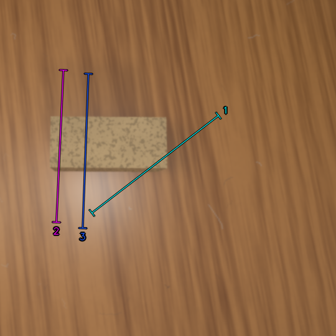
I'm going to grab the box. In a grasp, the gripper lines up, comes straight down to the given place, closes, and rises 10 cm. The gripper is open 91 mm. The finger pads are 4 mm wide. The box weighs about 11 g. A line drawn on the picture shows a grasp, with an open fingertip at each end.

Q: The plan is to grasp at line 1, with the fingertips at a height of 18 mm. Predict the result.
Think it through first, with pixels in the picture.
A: Open fingertips: [91, 212] and [218, 115]
Way in: clear.
The fingers overlap it by 6 mm from their tips.
They meet a corner or a slope.
That's too steep for friction to hold.
Answer: It slips out as the fingers close.
